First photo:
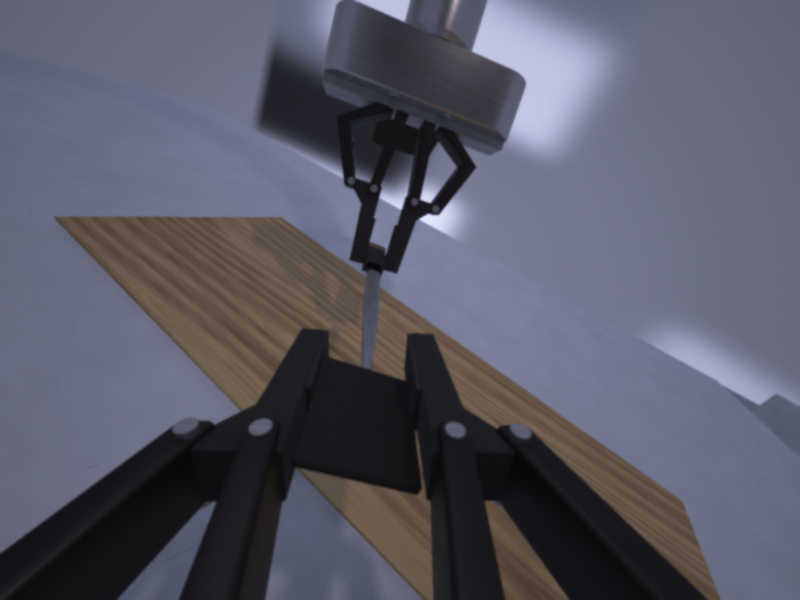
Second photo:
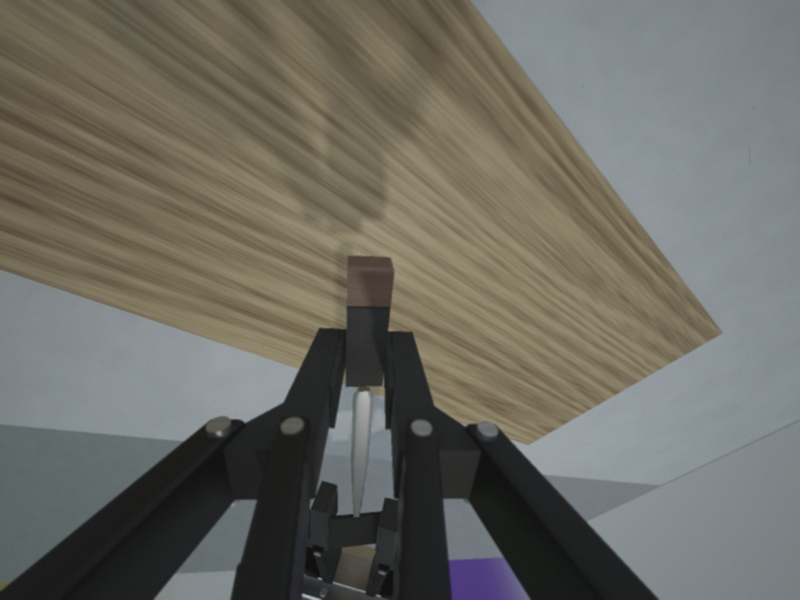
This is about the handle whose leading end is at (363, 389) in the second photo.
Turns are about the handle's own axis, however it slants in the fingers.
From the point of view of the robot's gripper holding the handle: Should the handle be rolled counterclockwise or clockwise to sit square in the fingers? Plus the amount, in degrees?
Counterclockwise, 18.3°
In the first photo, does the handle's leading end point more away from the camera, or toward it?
Away
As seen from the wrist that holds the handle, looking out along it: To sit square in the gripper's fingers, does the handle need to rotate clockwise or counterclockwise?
Counterclockwise
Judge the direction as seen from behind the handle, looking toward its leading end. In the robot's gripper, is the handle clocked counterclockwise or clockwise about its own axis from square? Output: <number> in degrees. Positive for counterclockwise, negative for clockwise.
-18.3
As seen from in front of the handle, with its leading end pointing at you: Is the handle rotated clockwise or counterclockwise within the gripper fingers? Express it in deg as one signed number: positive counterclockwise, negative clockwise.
+18.3
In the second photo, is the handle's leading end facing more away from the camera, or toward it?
Toward
